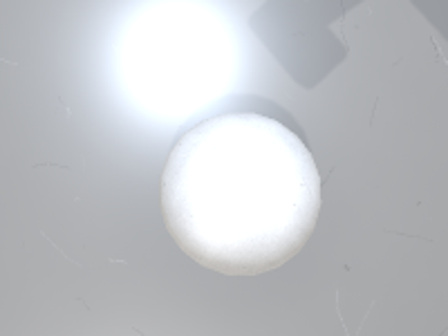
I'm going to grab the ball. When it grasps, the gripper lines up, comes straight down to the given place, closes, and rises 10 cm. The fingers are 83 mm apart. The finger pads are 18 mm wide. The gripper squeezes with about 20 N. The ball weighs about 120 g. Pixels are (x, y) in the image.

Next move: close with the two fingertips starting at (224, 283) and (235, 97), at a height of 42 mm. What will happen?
It's held firmly, and lifts cleanly.
